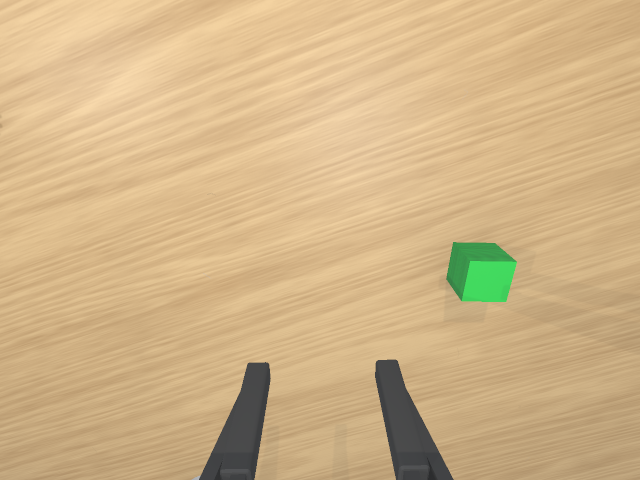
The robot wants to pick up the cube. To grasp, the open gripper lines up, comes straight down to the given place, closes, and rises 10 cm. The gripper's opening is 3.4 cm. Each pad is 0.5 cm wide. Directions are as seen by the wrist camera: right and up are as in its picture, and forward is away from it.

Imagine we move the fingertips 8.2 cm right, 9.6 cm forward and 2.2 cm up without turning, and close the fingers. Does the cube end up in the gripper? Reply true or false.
false

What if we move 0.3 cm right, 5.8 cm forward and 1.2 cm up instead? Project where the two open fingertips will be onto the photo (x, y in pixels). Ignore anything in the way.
[294, 302] and [363, 301]

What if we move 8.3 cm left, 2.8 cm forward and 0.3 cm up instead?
[74, 338] and [158, 336]

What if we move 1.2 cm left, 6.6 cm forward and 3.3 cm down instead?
[264, 385] and [330, 384]

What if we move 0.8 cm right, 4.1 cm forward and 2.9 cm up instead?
[301, 269] and [378, 267]
